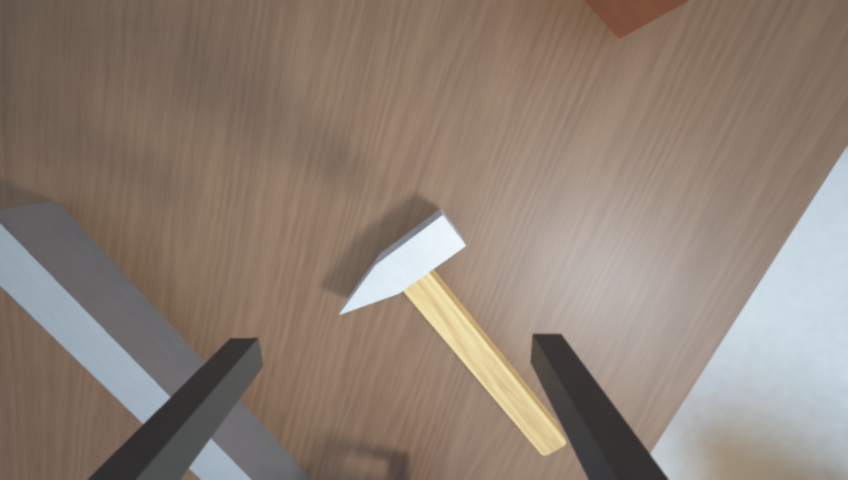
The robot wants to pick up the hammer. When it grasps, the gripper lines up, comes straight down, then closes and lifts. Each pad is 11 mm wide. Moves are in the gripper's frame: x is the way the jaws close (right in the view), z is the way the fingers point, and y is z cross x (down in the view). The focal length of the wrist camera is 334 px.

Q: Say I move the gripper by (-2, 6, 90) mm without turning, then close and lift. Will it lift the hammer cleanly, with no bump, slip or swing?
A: Yes

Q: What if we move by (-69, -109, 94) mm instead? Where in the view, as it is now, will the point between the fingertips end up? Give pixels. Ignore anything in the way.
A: (270, 59)

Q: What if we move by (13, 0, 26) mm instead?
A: (433, 310)

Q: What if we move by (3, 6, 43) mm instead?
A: (410, 305)

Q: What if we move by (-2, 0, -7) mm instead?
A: (388, 360)
